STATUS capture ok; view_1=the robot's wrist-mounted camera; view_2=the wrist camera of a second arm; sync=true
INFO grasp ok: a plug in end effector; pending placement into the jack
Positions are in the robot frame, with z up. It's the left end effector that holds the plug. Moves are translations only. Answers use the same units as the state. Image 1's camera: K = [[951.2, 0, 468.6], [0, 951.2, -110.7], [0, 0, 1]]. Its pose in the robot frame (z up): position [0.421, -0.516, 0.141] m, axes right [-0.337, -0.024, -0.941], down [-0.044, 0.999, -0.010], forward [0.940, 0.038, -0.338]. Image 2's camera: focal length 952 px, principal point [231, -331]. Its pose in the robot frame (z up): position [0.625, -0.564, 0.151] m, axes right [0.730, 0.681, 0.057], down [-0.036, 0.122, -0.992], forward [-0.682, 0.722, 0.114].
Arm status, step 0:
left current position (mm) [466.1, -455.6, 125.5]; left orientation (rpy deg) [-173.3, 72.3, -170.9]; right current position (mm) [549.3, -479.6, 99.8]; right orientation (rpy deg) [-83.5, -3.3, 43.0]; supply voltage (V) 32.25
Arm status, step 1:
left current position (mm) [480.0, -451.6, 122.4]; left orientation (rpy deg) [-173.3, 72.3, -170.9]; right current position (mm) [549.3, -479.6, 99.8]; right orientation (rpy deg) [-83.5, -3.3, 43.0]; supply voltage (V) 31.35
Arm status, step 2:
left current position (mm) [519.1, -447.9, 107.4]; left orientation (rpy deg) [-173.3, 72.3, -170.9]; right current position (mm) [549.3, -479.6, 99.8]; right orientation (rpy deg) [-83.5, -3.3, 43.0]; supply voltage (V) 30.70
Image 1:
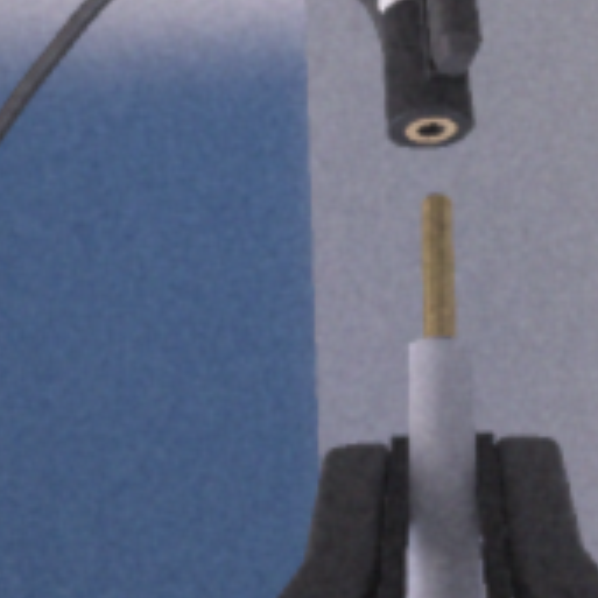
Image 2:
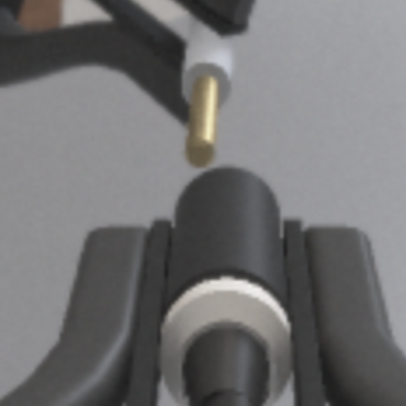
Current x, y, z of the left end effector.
[519.1, -447.9, 107.4]

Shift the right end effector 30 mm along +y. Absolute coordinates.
[549.3, -449.6, 99.8]

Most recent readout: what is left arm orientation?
[-173.3, 72.3, -170.9]

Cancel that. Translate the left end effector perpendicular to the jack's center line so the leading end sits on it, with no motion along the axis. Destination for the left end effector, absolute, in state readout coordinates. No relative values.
[521.7, -445.3, 106.3]

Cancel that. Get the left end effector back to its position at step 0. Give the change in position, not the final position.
[-53.0, -7.7, 18.1]
